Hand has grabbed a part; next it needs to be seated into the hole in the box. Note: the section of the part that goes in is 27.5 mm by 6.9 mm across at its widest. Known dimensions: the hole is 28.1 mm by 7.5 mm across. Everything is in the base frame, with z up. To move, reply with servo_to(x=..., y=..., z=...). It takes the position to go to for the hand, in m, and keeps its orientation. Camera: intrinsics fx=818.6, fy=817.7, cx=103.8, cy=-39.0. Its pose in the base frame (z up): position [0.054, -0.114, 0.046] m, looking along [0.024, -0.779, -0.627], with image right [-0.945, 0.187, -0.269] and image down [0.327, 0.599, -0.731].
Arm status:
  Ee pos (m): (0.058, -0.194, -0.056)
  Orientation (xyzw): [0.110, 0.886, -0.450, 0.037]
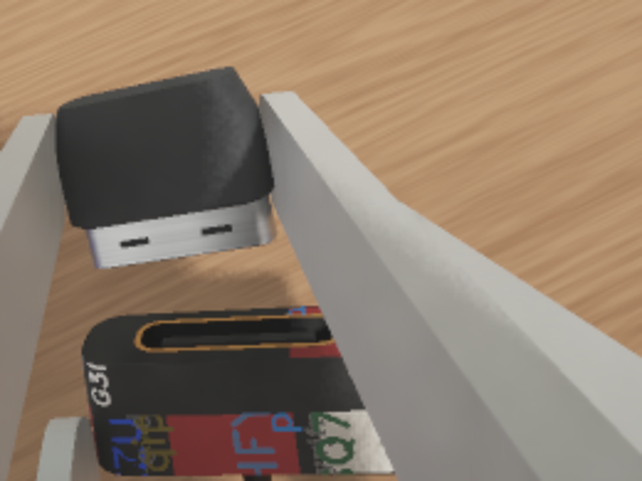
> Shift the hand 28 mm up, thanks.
servo_to(x=0.058, y=-0.194, z=-0.028)
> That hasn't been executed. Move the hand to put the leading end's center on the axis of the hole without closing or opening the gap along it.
servo_to(x=0.052, y=-0.193, z=-0.056)
